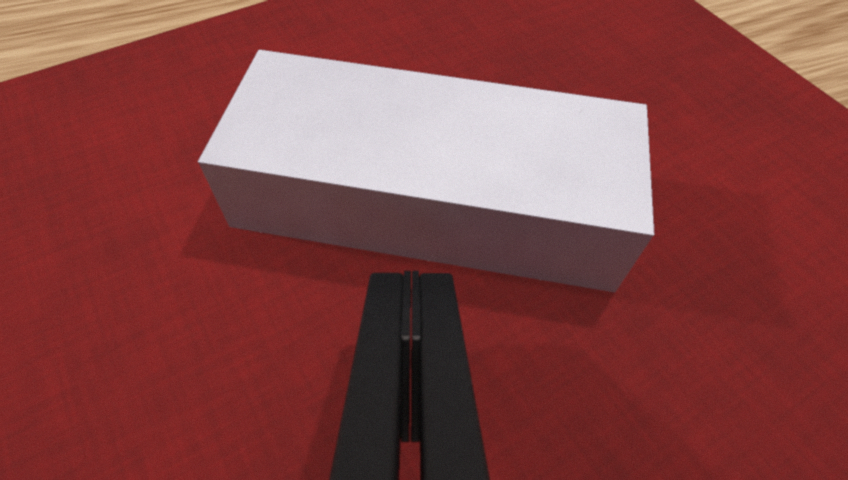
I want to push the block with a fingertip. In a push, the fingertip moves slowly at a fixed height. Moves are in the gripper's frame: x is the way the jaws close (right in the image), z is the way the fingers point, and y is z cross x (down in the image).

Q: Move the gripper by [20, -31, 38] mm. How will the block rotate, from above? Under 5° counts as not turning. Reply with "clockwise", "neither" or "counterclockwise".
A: counterclockwise

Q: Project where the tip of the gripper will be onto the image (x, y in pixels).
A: [480, 158]

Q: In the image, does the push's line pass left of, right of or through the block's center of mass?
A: Right of it

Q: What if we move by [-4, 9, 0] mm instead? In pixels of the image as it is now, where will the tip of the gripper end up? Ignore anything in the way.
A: [393, 347]

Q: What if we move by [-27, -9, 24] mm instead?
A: [314, 244]

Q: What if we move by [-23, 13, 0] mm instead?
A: [317, 361]

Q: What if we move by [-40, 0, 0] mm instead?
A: [239, 313]

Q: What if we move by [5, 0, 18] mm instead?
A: [431, 284]

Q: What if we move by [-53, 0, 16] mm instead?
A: [210, 285]
